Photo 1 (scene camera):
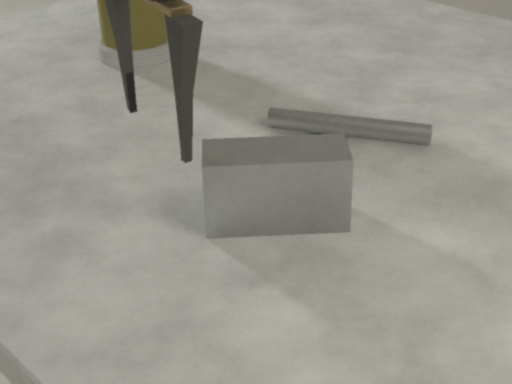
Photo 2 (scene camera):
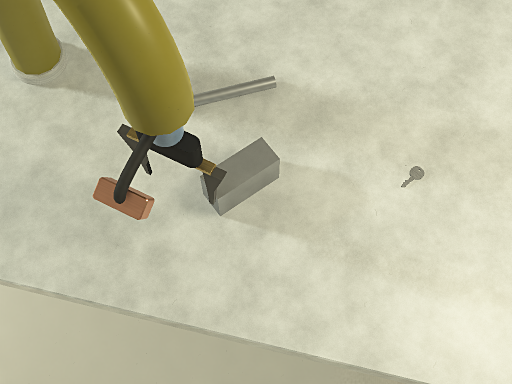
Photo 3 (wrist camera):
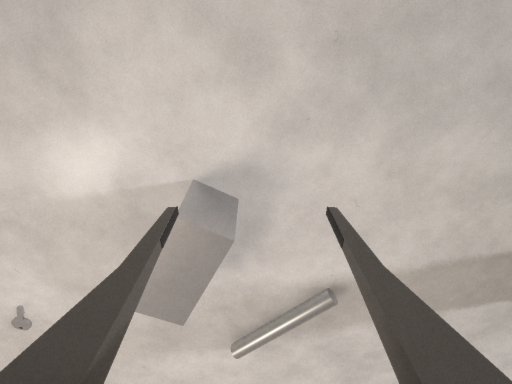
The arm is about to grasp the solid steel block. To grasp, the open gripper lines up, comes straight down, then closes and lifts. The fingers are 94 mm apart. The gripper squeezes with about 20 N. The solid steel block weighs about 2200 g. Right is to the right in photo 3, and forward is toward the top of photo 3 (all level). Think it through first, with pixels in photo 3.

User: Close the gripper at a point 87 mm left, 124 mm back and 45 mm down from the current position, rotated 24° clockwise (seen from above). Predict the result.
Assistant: Open fingertips: [121, 276] and [211, 302]
Their height above the table: 21 mm
Way in: clear.
Between the pads: nothing. They close 7 mm to the side of it.
Answer: The fingers miss it, and close on air.
